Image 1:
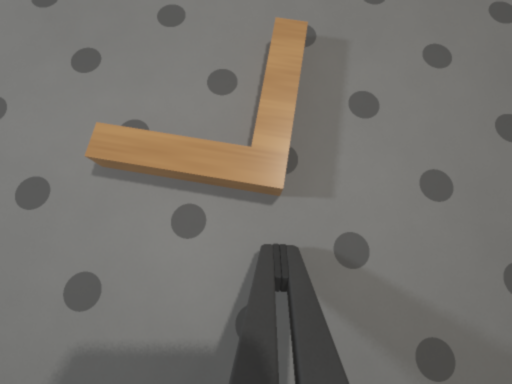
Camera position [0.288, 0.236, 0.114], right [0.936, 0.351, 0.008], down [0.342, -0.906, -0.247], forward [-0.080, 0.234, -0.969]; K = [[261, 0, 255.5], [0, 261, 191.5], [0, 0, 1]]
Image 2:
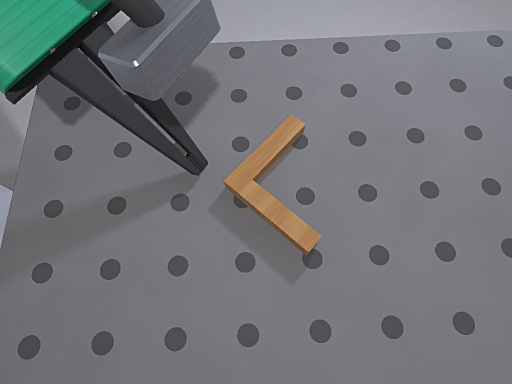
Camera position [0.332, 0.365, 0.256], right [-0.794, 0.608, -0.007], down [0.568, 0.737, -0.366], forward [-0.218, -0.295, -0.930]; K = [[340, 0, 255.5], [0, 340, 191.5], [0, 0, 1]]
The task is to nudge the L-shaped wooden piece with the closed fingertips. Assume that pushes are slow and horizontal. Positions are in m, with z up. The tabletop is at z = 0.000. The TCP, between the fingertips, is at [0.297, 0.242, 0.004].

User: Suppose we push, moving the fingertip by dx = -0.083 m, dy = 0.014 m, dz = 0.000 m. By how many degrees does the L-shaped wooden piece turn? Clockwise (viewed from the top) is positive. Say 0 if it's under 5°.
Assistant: 7

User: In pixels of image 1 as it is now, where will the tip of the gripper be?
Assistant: [114, 154]

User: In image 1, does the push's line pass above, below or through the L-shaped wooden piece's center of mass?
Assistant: Below it

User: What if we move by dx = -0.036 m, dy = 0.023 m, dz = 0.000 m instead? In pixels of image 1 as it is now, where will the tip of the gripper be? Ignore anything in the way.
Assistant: [218, 171]

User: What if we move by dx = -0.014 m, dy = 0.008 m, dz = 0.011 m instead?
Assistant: [254, 217]

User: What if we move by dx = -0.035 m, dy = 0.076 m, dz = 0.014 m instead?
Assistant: [264, 54]
